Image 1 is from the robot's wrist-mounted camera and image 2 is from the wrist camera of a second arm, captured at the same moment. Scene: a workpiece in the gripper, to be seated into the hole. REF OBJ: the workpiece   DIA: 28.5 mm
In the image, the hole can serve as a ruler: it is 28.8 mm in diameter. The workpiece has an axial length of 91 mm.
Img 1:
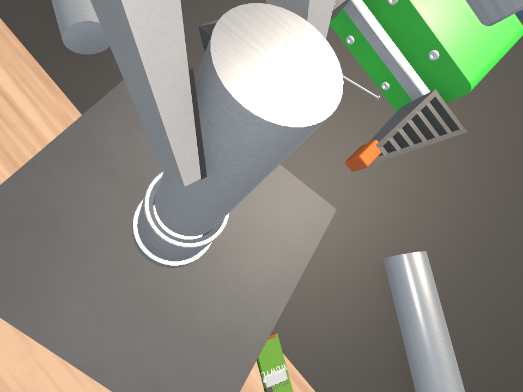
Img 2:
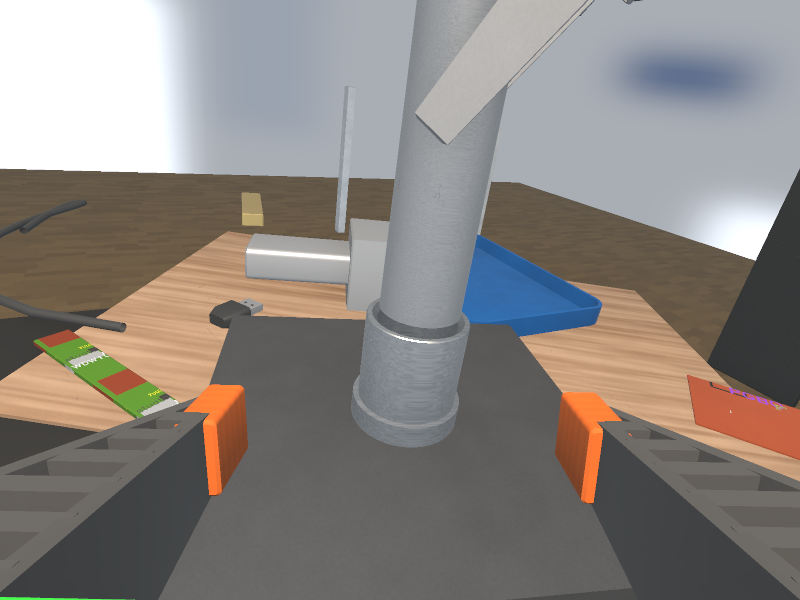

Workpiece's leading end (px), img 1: [190, 202]
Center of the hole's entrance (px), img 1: [188, 205]
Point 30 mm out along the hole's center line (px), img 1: [206, 179]
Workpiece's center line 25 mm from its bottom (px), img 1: [203, 181]
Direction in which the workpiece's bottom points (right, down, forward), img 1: [-0.36, 0.31, 0.88]
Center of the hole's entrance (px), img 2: [418, 315]
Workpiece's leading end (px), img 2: [420, 308]
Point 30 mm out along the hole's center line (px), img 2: [431, 233]
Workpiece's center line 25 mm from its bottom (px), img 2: [431, 240]
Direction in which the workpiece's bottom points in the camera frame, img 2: [-0.13, 0.90, 0.41]
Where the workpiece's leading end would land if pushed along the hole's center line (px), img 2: [418, 315]
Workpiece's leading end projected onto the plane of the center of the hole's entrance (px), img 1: [188, 204]
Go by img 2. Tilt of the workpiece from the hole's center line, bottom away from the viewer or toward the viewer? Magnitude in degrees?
Toward, 1°
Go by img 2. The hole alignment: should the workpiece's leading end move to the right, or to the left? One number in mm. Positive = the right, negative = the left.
-0.1
